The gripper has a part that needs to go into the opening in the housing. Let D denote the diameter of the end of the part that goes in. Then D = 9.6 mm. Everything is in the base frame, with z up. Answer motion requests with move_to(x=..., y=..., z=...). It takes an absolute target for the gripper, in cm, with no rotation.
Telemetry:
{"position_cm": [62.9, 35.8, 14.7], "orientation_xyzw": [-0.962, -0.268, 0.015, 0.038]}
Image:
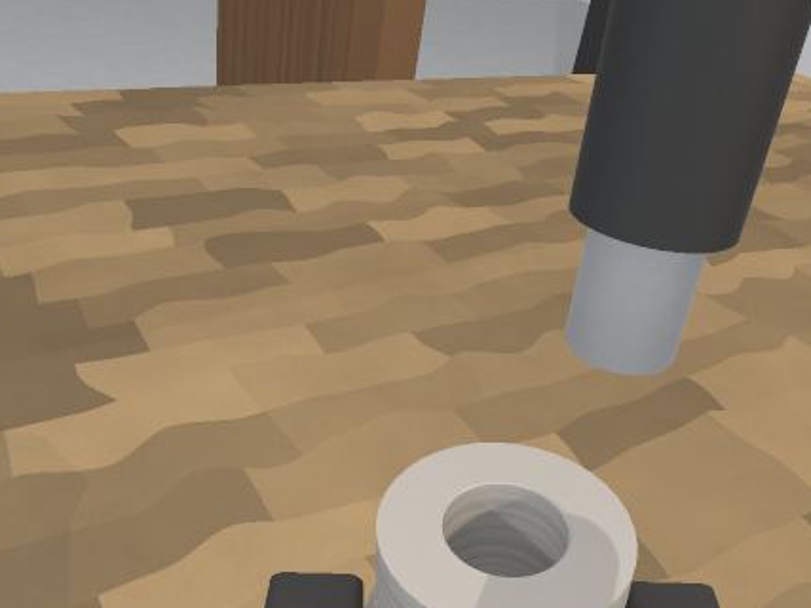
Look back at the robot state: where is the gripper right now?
[62.9, 35.8, 14.7]
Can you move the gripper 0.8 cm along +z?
move_to(x=62.9, y=35.8, z=15.5)
